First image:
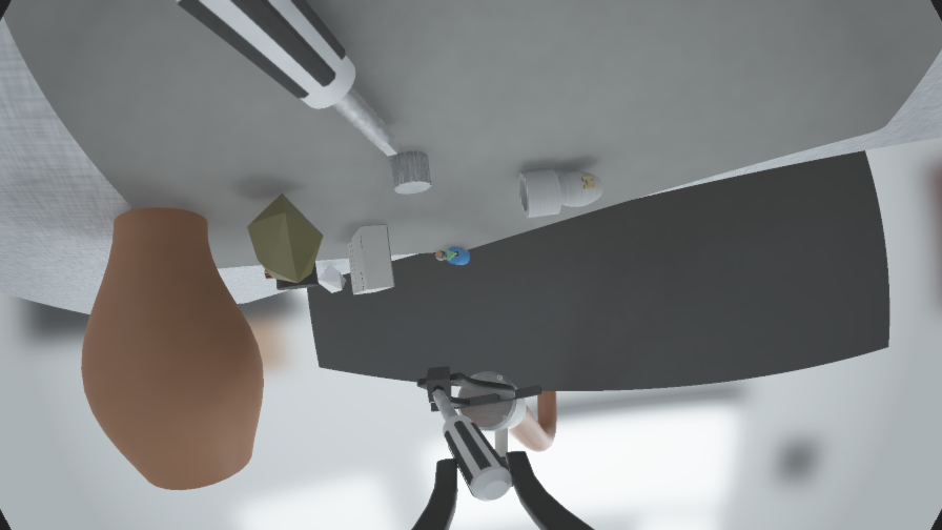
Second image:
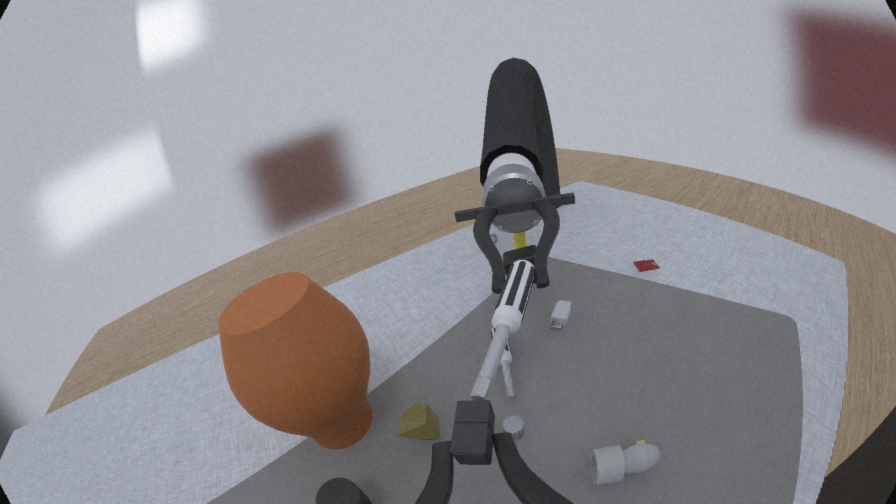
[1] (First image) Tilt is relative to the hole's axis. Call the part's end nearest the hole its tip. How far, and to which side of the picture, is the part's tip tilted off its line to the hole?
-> 14° to the left

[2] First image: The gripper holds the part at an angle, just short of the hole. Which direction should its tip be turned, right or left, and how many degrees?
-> Right, 14 degrees

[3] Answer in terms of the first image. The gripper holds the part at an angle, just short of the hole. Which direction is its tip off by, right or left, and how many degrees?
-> Left, 14 degrees

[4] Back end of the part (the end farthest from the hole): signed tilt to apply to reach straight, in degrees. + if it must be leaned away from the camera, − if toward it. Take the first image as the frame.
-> 4°
